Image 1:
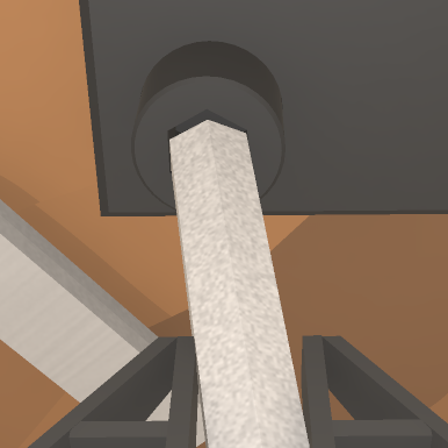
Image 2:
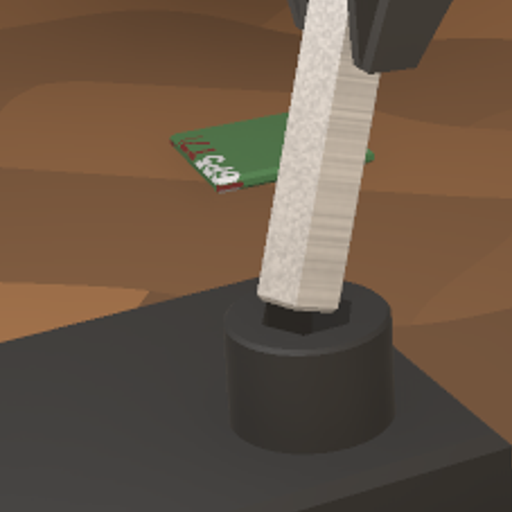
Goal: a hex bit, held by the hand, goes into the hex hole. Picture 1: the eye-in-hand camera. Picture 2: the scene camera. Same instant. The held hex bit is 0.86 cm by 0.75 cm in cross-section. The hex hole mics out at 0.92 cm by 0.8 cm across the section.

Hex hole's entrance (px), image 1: (208, 151)
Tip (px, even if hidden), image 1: (207, 149)
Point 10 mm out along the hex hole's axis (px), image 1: (204, 199)
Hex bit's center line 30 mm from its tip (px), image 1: (250, 409)
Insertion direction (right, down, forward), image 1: [0.01, -0.54, 0.84]
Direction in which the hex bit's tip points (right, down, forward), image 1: [-0.13, -0.76, 0.63]
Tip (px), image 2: (297, 302)
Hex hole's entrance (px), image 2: (307, 313)
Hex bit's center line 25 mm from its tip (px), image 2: (345, 35)
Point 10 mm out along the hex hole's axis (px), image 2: (302, 213)
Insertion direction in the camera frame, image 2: [0.03, 0.94, 0.34]
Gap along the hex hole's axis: 1.3 mm
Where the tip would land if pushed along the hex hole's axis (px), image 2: (298, 315)
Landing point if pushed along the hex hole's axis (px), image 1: (208, 143)
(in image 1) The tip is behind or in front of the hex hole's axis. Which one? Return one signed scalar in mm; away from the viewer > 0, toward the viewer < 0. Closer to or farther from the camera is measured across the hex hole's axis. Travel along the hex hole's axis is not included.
-0.9
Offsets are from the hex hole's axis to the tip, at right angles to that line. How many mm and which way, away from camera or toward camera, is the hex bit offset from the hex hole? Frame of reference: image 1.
0.9 mm toward the camera.
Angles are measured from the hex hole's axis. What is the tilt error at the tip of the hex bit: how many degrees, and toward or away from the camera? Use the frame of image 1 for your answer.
17° toward the camera
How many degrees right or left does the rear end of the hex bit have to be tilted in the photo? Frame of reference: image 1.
9° left.
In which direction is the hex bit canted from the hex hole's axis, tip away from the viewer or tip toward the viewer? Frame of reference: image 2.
Toward
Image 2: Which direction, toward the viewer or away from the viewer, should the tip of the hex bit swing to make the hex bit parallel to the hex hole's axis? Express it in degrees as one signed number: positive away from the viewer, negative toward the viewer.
15
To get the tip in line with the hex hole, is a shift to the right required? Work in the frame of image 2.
Yes
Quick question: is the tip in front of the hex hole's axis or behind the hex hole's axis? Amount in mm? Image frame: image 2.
In front, 0.3 mm
